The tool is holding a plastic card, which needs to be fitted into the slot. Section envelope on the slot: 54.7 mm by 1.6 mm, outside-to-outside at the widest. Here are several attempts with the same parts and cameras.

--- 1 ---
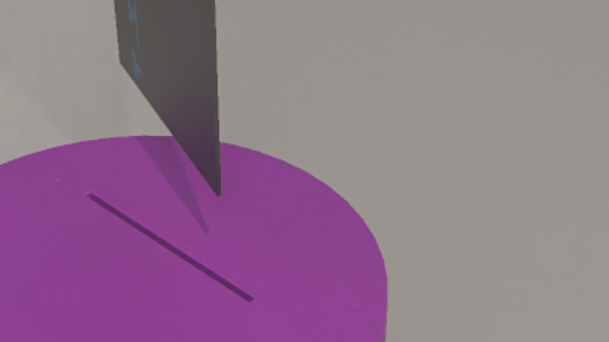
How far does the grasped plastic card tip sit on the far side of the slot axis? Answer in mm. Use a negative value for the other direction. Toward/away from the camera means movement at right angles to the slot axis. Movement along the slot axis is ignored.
14
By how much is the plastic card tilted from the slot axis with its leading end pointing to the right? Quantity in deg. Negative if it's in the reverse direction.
-1.4
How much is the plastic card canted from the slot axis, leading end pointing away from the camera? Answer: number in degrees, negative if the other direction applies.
2.5
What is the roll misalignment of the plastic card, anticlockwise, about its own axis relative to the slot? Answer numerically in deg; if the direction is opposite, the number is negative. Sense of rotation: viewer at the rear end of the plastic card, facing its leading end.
-18.7
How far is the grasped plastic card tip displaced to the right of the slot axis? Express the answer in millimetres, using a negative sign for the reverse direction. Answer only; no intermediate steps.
3
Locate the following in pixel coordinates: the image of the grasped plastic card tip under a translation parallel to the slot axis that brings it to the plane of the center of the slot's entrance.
(175, 202)
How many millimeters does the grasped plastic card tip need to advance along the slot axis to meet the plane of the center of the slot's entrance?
21 mm

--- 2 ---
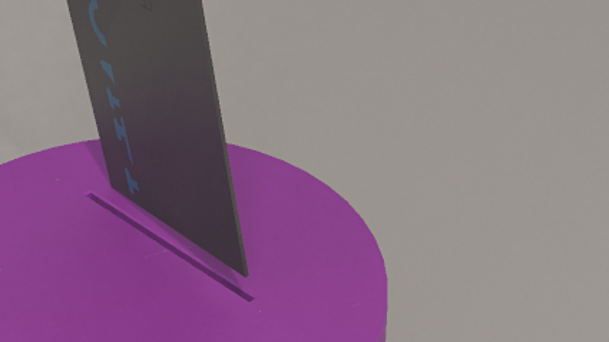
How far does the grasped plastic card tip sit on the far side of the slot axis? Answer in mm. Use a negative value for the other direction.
-1
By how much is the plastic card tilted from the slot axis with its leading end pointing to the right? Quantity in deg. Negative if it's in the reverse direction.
5.3
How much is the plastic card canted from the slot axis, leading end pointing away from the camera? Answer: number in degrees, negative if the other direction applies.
-6.5
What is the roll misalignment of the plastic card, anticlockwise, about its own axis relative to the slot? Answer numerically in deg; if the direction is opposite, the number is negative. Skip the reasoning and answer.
-7.8
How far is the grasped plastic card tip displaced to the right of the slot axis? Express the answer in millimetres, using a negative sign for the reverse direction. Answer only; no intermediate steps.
2
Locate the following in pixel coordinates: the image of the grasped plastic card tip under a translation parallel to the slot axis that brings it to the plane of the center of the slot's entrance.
(177, 243)
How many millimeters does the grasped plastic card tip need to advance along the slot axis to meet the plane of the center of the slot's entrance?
4 mm

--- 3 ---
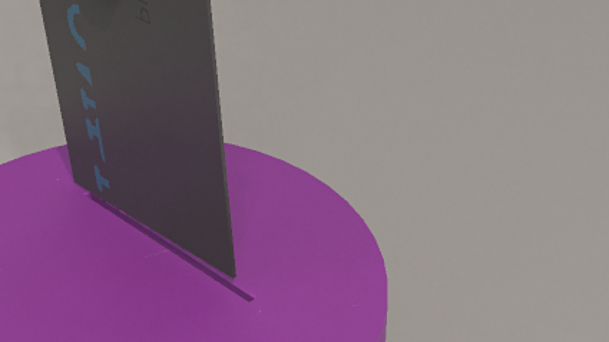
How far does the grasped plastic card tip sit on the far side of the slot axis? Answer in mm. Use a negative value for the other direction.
4
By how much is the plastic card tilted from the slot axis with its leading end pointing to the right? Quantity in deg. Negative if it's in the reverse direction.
1.4
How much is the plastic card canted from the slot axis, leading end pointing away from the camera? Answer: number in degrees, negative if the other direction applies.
-1.4
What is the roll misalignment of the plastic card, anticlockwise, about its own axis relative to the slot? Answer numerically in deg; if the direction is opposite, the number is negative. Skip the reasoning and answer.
0.0
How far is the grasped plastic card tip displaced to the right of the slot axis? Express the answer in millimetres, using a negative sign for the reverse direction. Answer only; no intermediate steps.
-3
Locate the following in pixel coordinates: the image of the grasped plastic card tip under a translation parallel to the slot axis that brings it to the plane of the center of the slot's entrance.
(152, 233)
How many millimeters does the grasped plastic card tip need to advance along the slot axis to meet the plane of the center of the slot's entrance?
2 mm

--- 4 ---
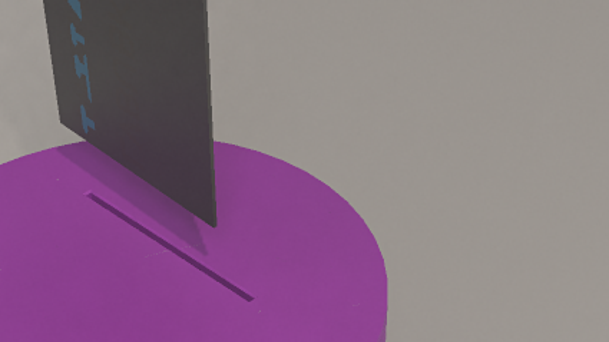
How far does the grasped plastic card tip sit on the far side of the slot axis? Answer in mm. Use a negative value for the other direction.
7
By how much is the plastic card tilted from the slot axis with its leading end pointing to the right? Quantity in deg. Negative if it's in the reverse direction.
-1.2
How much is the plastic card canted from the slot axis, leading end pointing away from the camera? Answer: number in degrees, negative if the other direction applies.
-0.9
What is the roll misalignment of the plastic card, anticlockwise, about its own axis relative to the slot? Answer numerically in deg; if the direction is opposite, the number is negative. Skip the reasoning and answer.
-2.7
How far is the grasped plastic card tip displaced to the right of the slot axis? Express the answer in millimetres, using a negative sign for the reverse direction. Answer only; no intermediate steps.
-5
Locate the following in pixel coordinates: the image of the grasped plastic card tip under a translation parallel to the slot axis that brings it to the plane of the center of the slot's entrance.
(141, 227)
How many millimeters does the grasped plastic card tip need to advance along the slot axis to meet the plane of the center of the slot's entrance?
15 mm

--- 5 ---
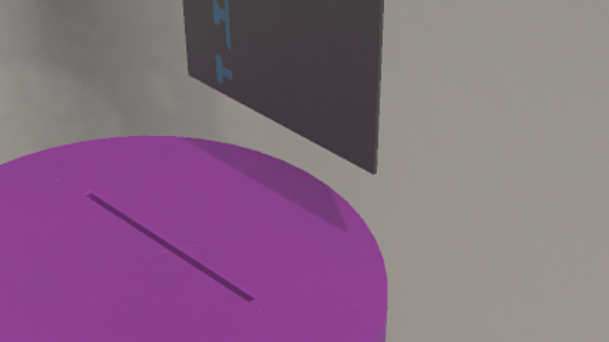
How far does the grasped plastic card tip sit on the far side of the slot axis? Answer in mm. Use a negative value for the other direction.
1
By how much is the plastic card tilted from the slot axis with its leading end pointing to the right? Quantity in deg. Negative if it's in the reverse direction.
-0.2
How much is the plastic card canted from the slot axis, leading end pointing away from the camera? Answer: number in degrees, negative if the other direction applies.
-0.1
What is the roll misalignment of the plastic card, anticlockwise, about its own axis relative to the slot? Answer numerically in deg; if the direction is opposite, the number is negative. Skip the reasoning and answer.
0.2
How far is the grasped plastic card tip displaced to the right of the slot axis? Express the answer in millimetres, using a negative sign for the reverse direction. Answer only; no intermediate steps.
26
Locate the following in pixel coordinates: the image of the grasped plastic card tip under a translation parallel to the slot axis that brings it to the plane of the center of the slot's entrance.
(280, 231)
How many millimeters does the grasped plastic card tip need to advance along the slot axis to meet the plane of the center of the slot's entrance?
28 mm

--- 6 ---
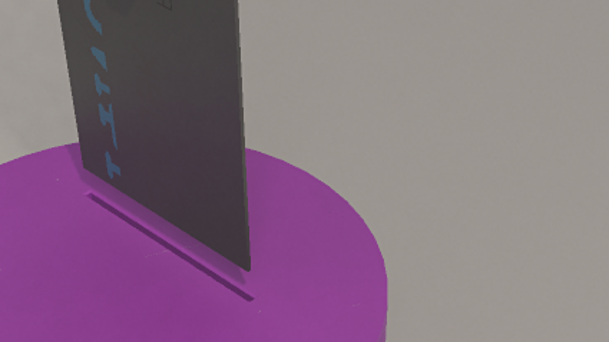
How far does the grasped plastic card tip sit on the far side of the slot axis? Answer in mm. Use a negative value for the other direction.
0
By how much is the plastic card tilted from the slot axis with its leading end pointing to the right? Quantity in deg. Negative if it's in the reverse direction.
0.0
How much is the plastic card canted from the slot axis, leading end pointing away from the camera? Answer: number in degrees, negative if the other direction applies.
0.0
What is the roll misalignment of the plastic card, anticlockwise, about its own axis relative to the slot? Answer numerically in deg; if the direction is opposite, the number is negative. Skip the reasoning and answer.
0.0
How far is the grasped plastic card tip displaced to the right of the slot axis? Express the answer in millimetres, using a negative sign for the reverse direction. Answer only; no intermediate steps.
0
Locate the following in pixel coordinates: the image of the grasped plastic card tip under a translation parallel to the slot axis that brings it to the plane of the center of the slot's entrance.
(165, 242)
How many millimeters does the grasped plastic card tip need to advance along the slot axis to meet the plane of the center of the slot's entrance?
7 mm

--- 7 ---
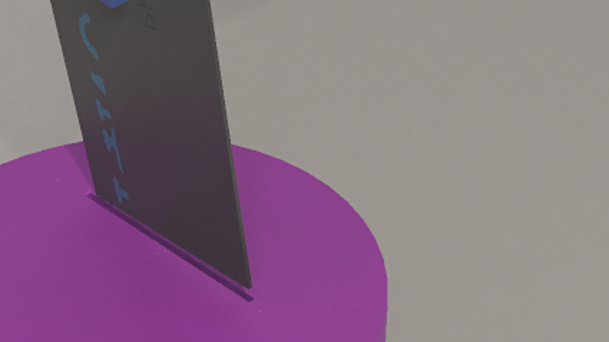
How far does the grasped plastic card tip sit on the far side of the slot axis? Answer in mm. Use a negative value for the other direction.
-2
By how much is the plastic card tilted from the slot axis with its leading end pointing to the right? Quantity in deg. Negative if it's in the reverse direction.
4.2
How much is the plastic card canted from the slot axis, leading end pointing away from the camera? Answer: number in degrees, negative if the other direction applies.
-3.0
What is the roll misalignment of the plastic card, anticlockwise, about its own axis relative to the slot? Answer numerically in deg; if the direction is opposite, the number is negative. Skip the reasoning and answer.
-2.8
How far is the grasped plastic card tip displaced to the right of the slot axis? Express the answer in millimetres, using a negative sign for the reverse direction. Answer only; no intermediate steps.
1
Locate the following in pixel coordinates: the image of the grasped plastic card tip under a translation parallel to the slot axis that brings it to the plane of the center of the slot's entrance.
(171, 249)
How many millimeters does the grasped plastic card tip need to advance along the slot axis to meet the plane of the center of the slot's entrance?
3 mm
